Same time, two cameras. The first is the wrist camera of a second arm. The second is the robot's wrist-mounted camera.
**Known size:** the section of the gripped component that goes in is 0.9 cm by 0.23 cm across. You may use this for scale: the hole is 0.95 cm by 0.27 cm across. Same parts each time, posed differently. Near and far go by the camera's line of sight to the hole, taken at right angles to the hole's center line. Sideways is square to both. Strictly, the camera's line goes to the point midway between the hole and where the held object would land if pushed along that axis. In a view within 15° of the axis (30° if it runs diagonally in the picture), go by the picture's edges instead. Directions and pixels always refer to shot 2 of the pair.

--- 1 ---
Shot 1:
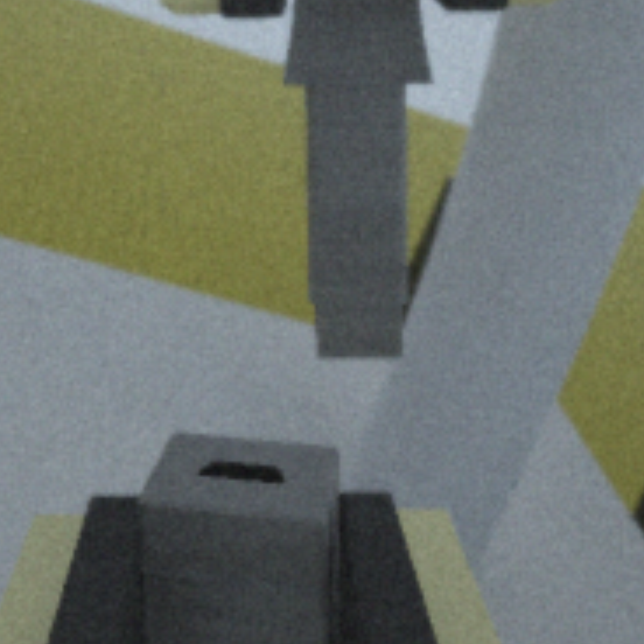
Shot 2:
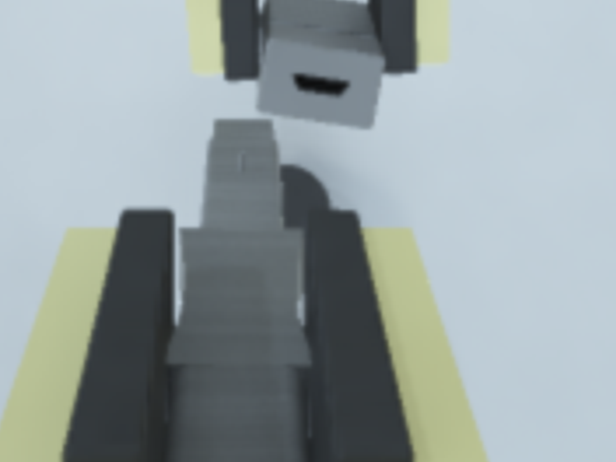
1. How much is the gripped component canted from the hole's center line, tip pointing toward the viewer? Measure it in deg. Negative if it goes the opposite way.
0

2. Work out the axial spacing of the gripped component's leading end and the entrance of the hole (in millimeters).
13.5 mm

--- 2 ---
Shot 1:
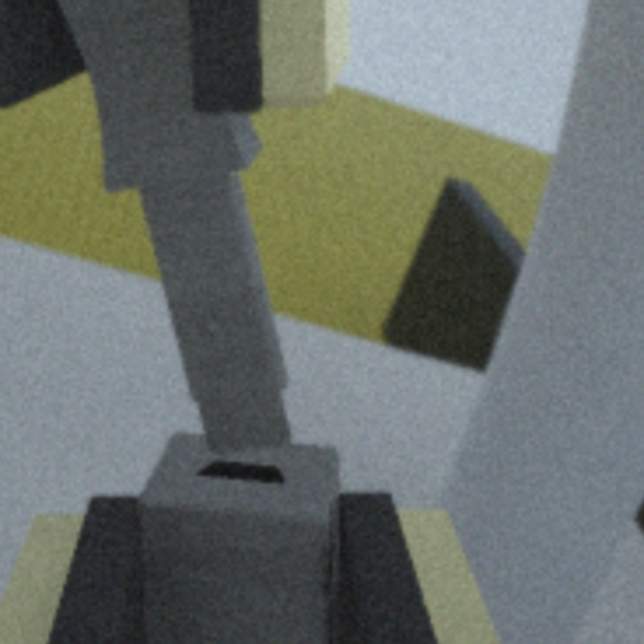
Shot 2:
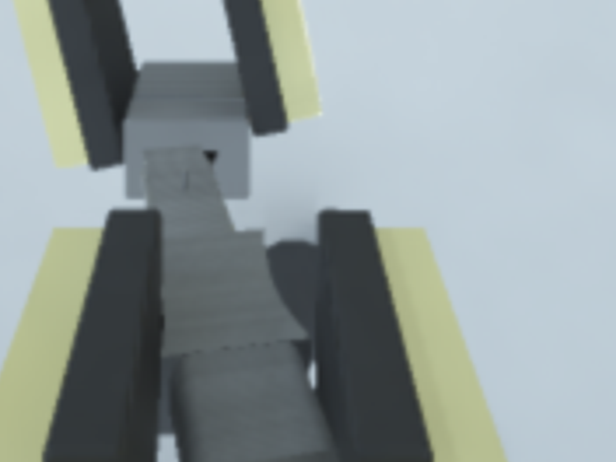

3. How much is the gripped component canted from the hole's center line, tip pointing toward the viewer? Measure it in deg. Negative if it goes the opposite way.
-4

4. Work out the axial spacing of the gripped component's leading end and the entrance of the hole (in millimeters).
5.7 mm

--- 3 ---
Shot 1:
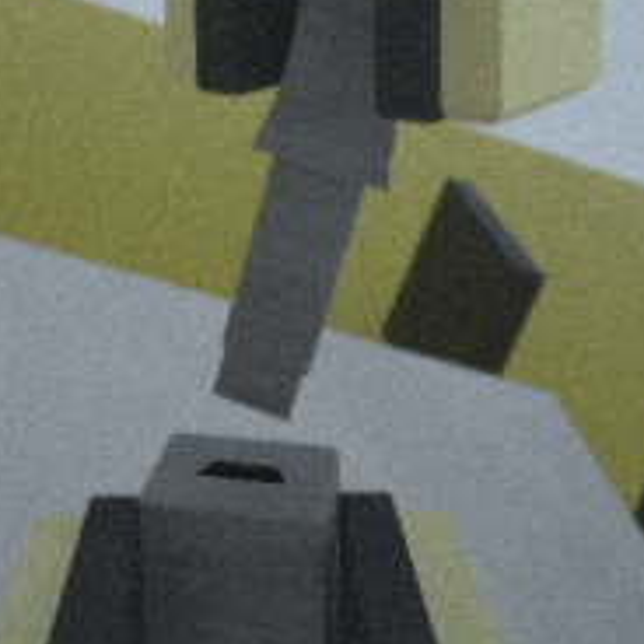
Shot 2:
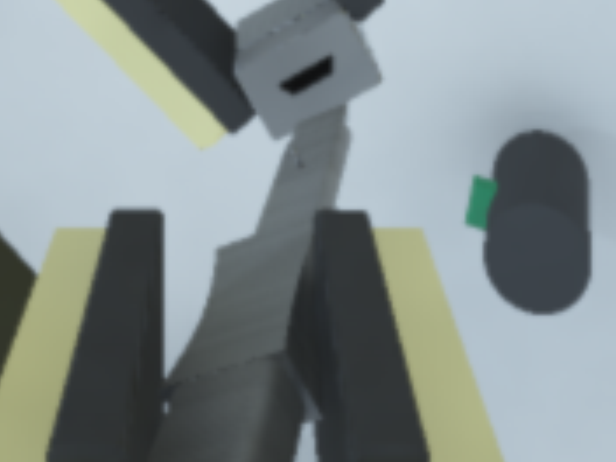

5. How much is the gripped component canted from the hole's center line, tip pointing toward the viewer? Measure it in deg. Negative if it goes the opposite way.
5

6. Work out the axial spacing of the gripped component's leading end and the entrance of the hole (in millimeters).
5.3 mm

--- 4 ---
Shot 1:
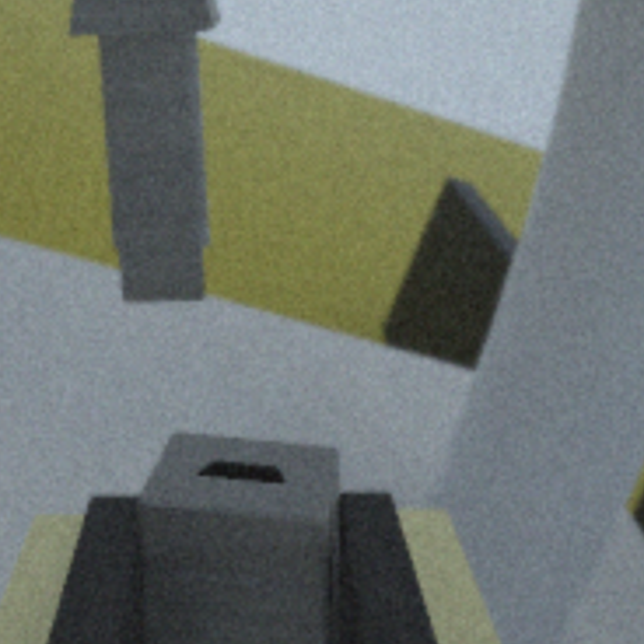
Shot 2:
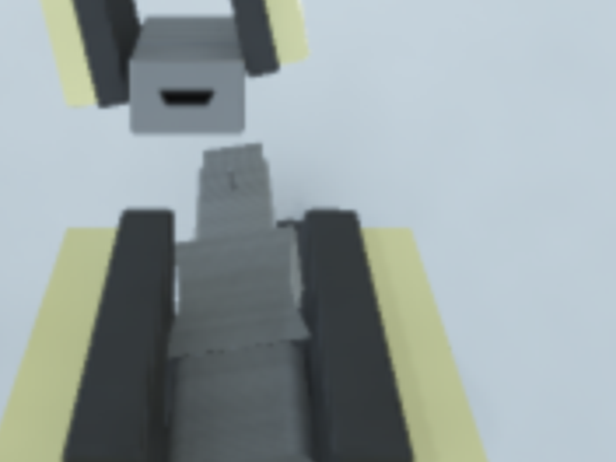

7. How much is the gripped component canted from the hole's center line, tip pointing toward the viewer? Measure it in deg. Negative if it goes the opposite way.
-2

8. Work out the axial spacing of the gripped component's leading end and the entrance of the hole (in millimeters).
18.9 mm

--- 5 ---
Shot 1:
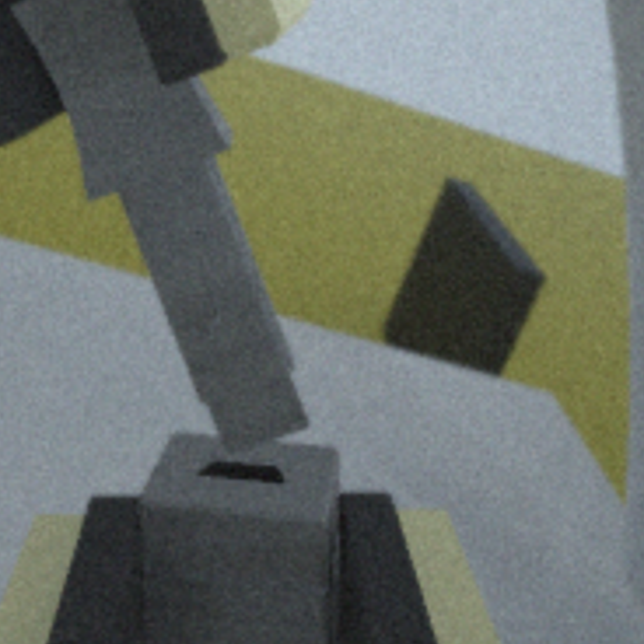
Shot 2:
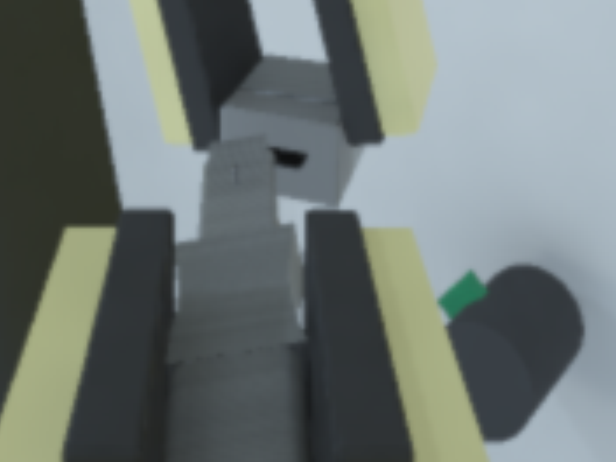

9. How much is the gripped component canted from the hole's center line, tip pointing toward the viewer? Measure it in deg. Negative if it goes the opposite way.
-12

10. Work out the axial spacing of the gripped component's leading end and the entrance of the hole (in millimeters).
7.2 mm

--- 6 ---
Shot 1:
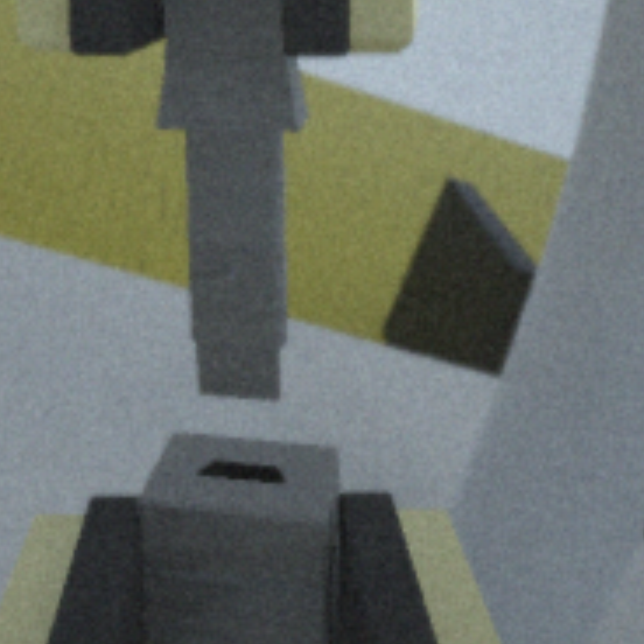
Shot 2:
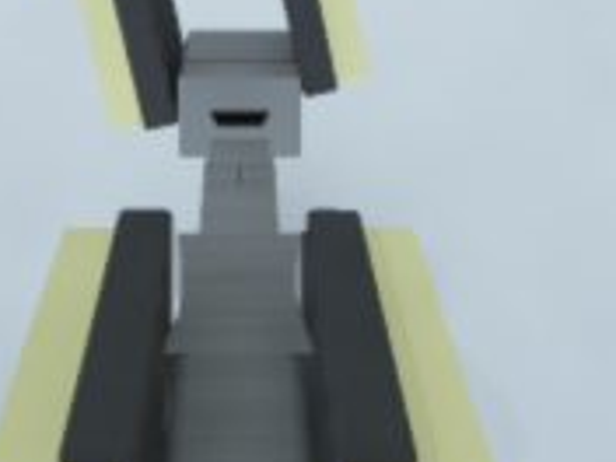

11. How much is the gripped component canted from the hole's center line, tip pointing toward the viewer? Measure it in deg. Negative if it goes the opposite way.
0

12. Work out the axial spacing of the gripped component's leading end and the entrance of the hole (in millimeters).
8.9 mm
